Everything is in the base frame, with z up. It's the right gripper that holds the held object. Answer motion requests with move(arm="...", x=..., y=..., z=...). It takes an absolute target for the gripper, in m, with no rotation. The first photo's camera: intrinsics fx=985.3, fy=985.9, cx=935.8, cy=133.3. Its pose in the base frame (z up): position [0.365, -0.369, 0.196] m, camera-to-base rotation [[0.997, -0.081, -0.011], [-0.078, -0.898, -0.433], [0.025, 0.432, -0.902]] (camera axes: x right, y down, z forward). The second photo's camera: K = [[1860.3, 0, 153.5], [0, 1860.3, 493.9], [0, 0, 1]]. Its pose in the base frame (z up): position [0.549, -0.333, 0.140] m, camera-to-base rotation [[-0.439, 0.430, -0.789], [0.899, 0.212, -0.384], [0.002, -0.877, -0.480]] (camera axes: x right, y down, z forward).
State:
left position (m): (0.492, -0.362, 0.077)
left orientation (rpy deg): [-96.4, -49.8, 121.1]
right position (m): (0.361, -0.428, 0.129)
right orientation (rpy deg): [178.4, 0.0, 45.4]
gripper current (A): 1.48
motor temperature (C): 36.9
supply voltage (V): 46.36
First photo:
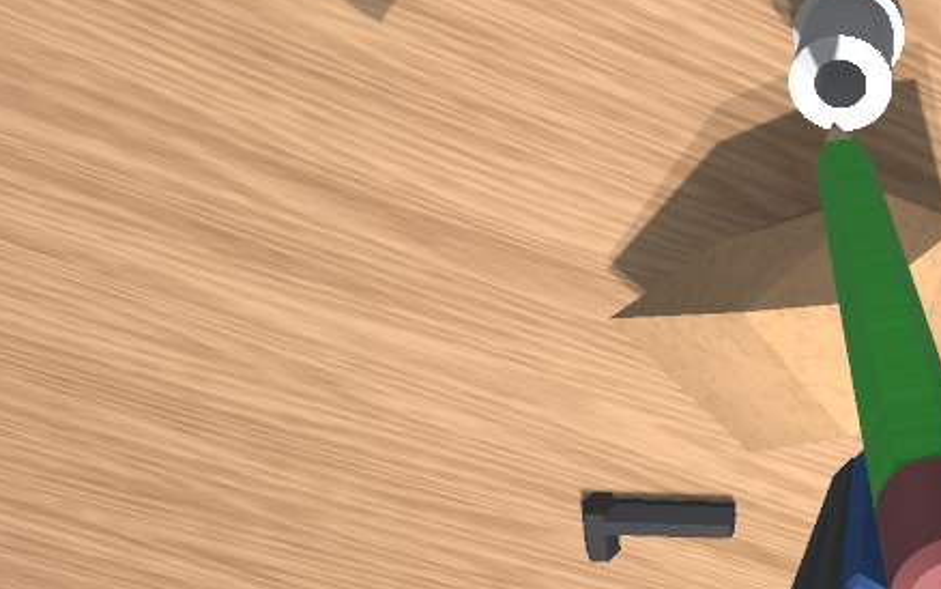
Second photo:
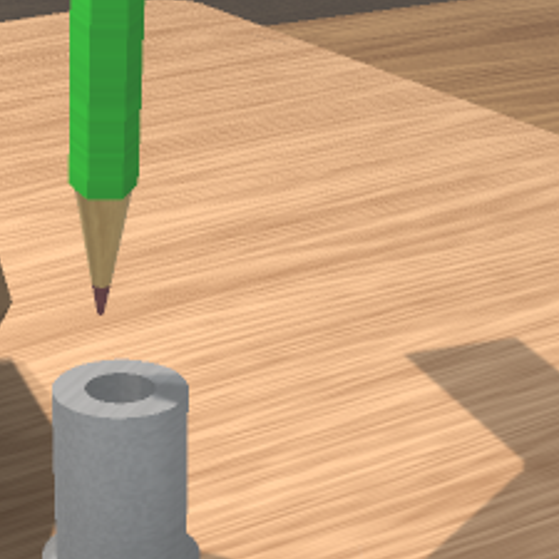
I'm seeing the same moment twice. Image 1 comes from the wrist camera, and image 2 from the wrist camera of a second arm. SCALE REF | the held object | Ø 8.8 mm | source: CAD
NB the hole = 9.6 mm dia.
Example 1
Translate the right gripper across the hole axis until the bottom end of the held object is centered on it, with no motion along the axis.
move(arm="right", x=0.362, y=-0.425, z=0.129)

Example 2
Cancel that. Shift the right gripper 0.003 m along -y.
move(arm="right", x=0.361, y=-0.431, z=0.129)
